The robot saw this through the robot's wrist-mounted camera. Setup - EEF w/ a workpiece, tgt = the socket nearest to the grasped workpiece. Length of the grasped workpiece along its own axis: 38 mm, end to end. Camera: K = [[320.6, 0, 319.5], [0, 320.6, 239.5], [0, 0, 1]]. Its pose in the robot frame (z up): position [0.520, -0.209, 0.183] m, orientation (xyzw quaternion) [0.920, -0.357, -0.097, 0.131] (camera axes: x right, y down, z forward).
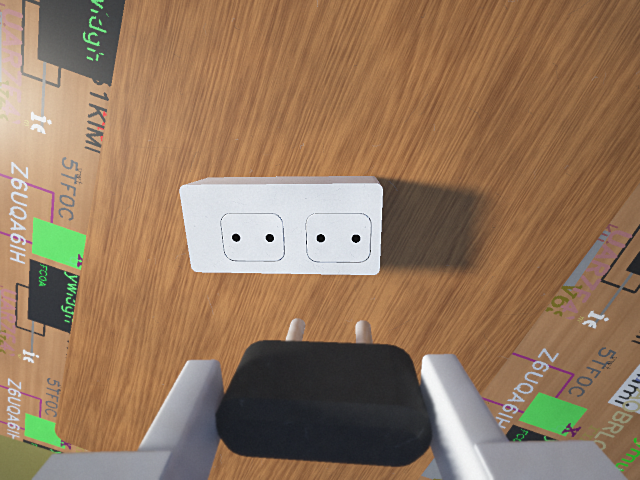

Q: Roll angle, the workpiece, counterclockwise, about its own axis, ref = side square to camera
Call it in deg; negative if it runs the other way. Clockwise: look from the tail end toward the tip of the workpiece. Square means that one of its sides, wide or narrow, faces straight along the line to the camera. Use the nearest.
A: +5.3
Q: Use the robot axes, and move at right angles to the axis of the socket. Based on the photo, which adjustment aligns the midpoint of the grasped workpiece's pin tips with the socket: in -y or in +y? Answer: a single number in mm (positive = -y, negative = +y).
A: 0
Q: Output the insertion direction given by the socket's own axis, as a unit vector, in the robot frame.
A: [0.00, 0.00, -1.00]
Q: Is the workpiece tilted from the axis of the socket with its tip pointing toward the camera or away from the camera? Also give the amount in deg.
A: 0.2° toward
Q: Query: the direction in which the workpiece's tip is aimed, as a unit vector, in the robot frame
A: [0.00, 0.00, -1.00]
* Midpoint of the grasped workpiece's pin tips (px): (330, 324)
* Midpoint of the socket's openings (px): (338, 238)
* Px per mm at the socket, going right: 1.9
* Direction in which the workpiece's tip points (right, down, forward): [0.08, -0.31, 0.95]
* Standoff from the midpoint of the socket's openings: 83 mm
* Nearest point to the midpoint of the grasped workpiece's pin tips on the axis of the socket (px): (329, 324)
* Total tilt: 0.2°
